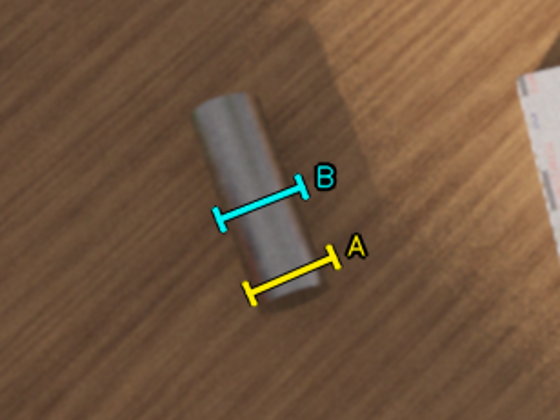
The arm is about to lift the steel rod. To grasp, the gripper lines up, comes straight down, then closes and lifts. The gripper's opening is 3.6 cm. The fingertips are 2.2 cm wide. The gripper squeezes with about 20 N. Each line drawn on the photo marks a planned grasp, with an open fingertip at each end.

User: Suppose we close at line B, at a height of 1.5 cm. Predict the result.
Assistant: It's held firmly, and lifts cleanly.
